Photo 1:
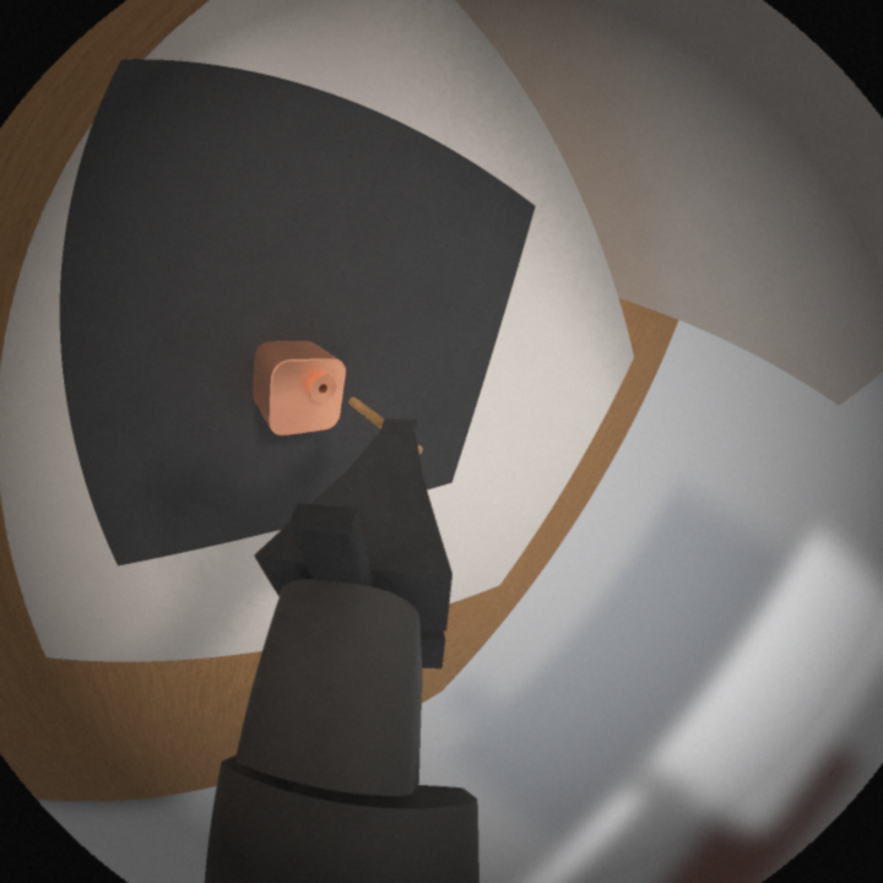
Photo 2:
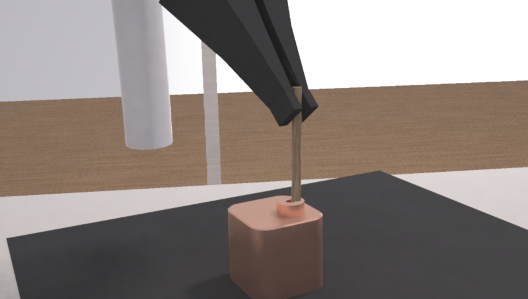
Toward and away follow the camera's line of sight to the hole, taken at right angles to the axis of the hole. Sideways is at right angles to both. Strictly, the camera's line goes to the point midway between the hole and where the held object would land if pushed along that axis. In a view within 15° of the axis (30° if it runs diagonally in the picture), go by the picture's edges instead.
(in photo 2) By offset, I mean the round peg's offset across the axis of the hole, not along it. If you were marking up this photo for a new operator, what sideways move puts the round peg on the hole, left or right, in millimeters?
Left, 3.4 mm

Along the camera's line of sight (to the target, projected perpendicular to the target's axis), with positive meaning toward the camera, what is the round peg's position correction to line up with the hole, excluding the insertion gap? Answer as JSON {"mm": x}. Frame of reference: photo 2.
{"mm": -18.4}

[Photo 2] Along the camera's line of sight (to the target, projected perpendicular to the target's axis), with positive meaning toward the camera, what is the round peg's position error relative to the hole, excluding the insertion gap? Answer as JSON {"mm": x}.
{"mm": 18.4}
